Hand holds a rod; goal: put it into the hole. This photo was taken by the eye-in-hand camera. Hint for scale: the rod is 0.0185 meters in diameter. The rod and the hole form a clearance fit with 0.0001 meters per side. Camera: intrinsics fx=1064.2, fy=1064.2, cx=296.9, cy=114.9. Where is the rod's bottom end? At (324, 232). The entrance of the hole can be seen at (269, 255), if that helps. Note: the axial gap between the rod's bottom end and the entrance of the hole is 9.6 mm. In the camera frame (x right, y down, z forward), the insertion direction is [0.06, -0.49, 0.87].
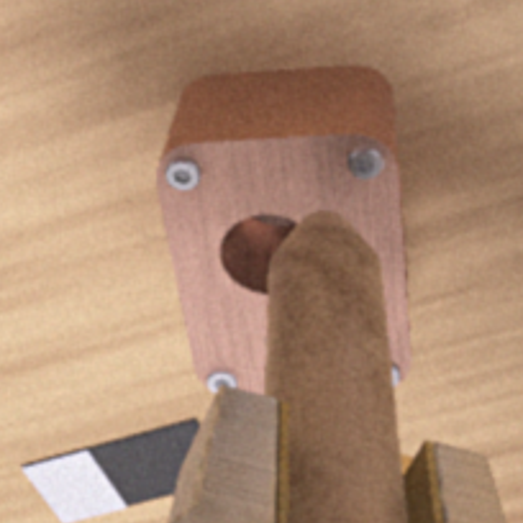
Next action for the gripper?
Swing the rod's tail end 3 deg left, pivoting on its tip. Move the rod 9 mm left and 14 mm away from the camera. Then push it straight in.
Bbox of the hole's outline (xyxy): [219, 214, 319, 295]
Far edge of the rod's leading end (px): (321, 254)
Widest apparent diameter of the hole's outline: 100 px
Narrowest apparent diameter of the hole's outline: 80 px
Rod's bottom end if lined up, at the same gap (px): (265, 288)
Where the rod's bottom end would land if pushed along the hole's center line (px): (326, 200)
